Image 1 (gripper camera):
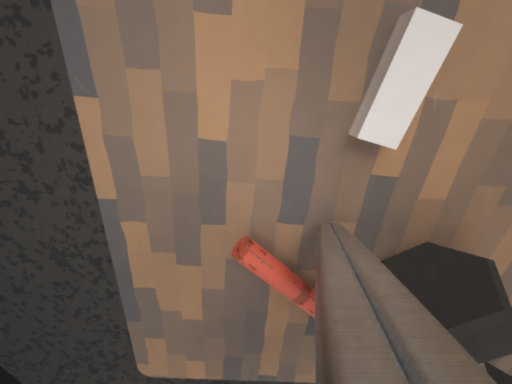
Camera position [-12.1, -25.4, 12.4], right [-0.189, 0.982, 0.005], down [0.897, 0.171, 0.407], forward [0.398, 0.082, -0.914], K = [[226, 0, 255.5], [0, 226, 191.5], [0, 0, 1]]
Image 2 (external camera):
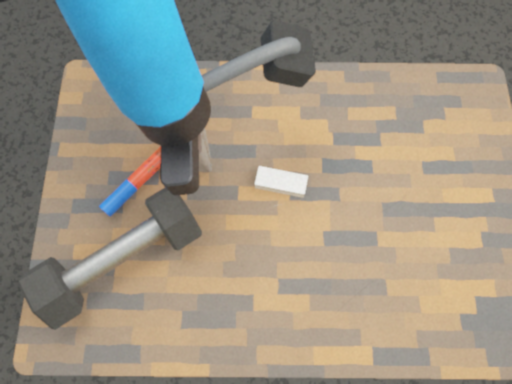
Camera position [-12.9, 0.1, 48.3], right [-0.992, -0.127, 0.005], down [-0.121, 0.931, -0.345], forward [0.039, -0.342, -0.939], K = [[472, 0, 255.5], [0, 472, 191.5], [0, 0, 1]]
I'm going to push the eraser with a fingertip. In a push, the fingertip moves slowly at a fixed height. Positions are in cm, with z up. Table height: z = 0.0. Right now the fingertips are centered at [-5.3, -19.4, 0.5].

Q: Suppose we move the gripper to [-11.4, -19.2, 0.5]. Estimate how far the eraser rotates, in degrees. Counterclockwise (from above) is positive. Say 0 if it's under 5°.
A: 0
